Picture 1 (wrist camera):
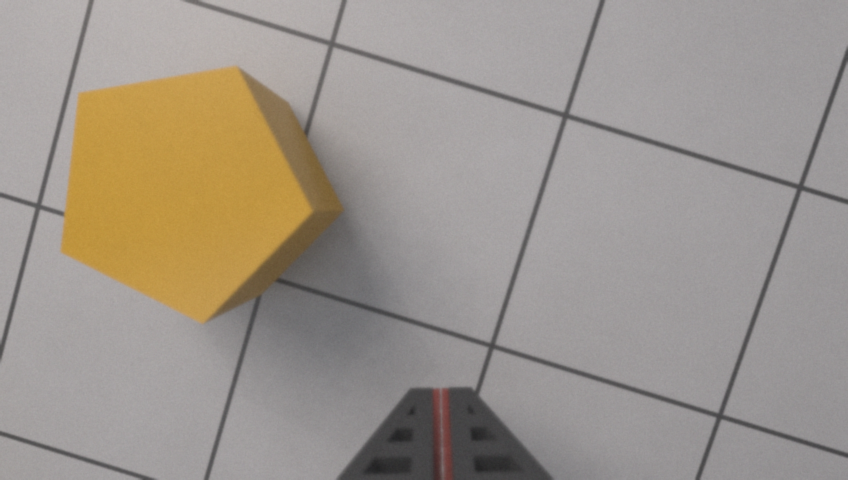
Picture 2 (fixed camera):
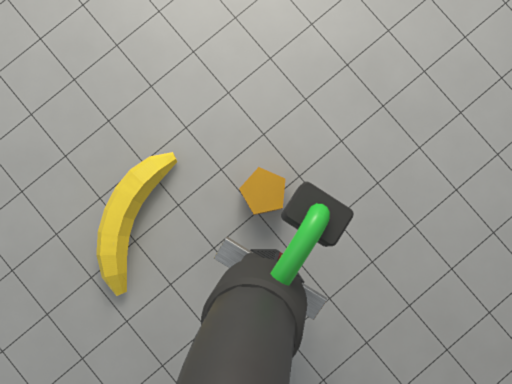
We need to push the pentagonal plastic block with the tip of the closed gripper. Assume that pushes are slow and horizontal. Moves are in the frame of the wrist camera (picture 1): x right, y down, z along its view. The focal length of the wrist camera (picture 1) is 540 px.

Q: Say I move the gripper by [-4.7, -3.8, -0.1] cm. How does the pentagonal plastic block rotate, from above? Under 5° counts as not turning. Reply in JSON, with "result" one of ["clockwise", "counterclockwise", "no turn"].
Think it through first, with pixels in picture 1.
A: The push goes from [441, 415] to [179, 207].
In picture 1, it goes mostly left.
The center of mass is at [215, 192].
The push's line passes below the center of mass.
Pushing left, below the center of mass, turns it clockwise.
Answer: {"result": "clockwise"}

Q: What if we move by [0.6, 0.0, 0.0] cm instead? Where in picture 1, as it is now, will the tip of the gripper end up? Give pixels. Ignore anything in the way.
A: [472, 415]

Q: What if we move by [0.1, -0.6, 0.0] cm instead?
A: [444, 383]
